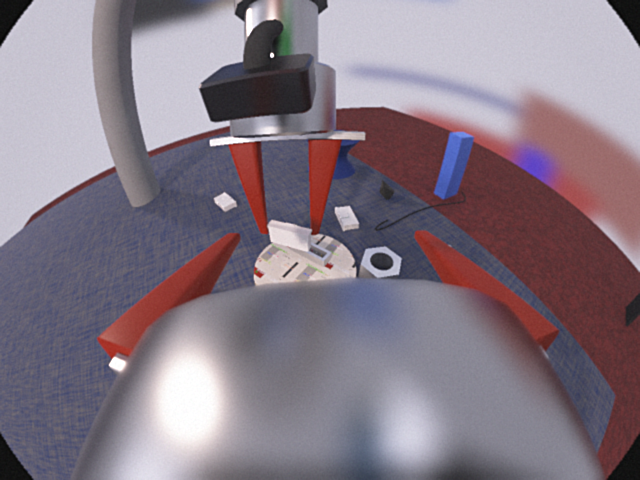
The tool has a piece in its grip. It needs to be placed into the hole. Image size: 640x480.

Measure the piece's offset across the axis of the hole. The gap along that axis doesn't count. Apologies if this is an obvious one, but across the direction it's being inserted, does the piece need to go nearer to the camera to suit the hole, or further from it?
further
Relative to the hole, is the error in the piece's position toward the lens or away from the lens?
Toward the lens
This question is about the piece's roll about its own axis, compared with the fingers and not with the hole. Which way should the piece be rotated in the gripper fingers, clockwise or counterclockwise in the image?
Counterclockwise
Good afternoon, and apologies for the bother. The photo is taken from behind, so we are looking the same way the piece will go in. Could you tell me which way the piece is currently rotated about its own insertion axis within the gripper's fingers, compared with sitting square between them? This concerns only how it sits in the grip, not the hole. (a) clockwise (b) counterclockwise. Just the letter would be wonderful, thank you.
a
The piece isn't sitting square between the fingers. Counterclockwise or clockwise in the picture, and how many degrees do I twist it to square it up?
Counterclockwise, 17°
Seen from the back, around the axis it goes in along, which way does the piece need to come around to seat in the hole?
Clockwise
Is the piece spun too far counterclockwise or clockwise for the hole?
Counterclockwise
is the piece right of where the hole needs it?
no
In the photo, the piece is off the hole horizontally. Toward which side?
The left side
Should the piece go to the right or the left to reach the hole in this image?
The right
